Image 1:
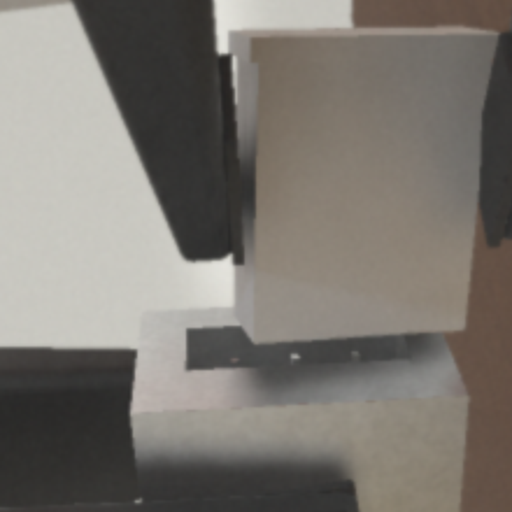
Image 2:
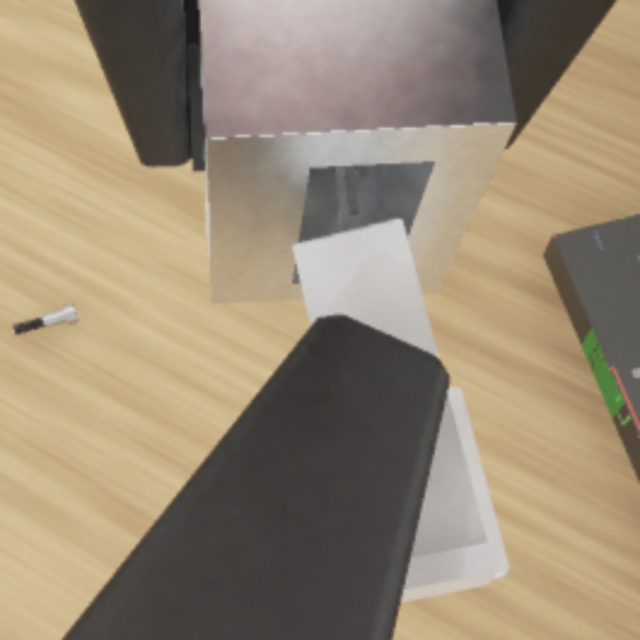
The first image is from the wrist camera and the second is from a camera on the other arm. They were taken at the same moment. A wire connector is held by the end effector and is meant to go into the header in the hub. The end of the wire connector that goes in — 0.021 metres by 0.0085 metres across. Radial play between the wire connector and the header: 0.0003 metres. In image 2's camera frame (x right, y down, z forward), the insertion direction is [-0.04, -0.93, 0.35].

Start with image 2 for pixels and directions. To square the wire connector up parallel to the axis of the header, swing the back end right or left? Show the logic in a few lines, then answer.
Leading end at (356, 271)
20 mm back along its center line: (413, 502)
If it were straight, that would be at (380, 503)
The difference has a component of 33.4 px right
At about 12.81 px/mm, that's 33.4 / 12.81 = 2.6 mm
Its back end leans asin(2.6 / 20) = 7° that way, so its leading end points left
Final answer: left
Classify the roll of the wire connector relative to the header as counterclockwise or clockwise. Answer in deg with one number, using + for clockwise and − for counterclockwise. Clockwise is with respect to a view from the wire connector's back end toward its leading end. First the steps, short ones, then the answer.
Across its leading end, its midline runs from (307, 283) to (405, 259)
Matched to the header, that would run from (307, 280) to (405, 262)
So it's rolled about 11° counterclockwise
Final answer: -11
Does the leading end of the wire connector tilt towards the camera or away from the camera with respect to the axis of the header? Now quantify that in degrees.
towards, 5°
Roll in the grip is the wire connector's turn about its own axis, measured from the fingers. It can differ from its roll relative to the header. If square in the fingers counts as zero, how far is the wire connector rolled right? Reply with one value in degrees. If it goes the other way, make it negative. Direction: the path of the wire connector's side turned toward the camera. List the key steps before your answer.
Across its leading end, its midline runs from (307, 283) to (405, 259)
Square in the fingers, that would run from (307, 280) to (404, 262)
So it's rolled about 12° left
Final answer: -12
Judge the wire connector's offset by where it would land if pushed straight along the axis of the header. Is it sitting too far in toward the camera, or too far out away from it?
Too far out away from it
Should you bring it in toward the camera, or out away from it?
In toward the camera
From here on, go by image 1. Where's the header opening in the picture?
(294, 343)
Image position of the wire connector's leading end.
(346, 324)
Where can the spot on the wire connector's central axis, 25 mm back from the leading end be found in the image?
(361, 55)
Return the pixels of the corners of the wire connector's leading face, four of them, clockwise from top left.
(233, 317), (431, 305), (464, 331), (253, 345)
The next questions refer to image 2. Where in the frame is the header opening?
(356, 229)
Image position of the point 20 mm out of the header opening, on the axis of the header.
(381, 469)
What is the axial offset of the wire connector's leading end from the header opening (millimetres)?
1.5 mm
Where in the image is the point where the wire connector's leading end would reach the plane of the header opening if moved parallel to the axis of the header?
(354, 255)
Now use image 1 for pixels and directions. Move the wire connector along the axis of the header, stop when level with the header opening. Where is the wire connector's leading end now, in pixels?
(346, 338)
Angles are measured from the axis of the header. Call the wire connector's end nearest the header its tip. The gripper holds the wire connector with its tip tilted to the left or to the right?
The tip is tilted to the left.
